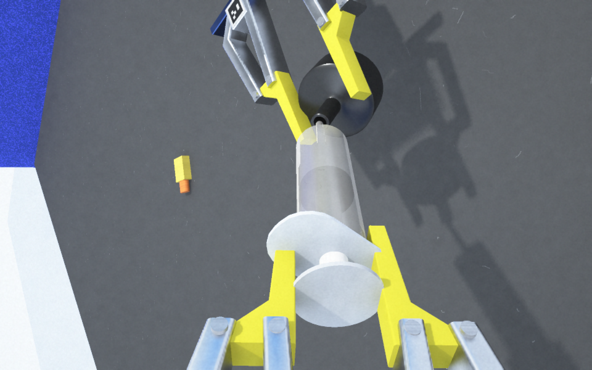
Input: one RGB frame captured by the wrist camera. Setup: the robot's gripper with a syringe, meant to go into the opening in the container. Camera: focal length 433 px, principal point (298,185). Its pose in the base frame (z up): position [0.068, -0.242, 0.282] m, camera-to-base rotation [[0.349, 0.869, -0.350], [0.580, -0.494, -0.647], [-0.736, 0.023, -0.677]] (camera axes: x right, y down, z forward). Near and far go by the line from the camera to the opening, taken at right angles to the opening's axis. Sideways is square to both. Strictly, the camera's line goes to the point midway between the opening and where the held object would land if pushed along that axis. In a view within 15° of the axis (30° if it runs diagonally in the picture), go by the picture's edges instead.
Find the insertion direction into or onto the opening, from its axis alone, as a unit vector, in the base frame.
[-0.62, 0.00, -0.79]
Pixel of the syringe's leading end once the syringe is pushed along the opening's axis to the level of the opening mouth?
(319,123)
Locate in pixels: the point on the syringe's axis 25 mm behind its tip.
(322,150)
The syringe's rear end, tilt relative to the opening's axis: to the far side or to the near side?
Near side
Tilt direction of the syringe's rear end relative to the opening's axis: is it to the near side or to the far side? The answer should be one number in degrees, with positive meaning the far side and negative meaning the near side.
-12
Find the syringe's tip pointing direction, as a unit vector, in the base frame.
[-0.80, -0.23, -0.55]
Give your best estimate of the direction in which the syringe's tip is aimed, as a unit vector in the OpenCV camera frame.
[-0.01, -0.59, 0.80]
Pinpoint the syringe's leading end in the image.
(319,124)
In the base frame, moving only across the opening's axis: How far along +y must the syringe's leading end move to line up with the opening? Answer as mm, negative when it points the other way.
0
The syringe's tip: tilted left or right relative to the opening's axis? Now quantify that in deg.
19° left
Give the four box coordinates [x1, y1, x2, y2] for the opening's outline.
[313, 116, 326, 128]
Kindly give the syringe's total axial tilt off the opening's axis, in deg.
22
